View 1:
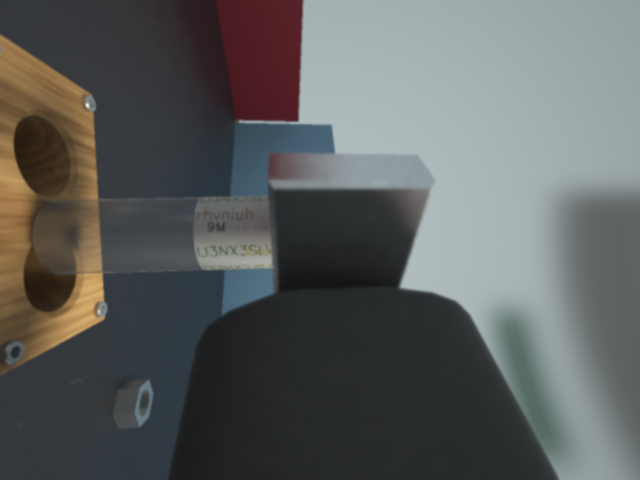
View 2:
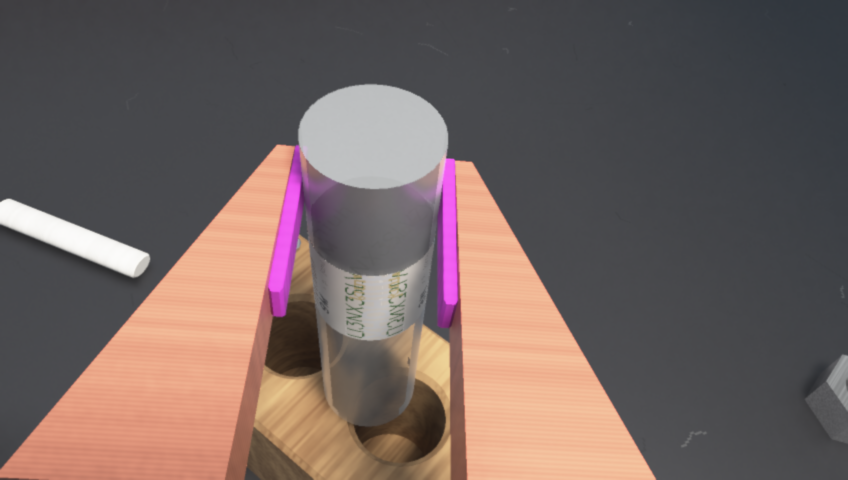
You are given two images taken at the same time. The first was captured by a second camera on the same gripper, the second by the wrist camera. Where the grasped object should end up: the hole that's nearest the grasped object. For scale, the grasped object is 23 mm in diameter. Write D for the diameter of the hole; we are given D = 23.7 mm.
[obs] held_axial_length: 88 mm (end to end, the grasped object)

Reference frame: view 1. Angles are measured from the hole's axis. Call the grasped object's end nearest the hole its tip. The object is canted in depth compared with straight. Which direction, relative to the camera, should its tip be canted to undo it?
Toward the camera
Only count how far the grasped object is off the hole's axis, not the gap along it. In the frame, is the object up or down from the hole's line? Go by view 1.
It's up from the line in the frame.
